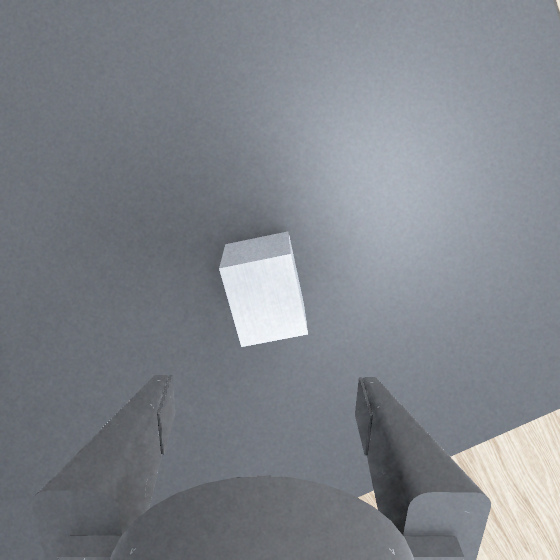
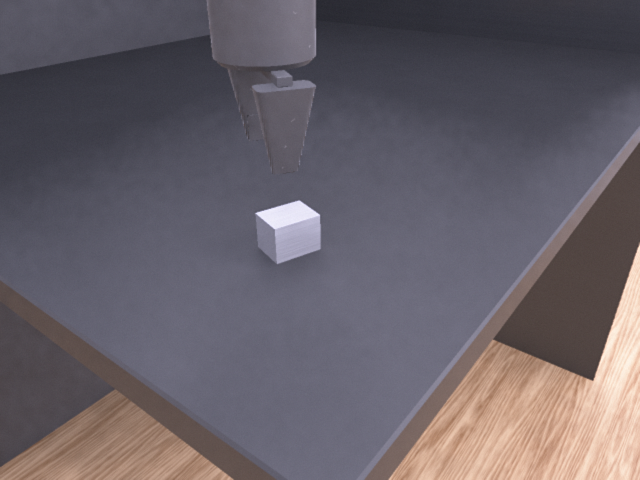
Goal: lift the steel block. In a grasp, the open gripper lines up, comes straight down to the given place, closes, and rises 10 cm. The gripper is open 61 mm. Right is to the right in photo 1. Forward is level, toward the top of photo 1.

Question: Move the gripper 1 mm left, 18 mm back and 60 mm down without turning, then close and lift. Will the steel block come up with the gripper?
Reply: No.

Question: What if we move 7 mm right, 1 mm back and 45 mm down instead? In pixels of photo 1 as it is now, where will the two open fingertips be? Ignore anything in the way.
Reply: (210, 330) and (355, 332)

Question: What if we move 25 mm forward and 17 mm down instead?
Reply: (176, 305) and (353, 308)

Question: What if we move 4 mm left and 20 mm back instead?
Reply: (168, 440) and (342, 441)
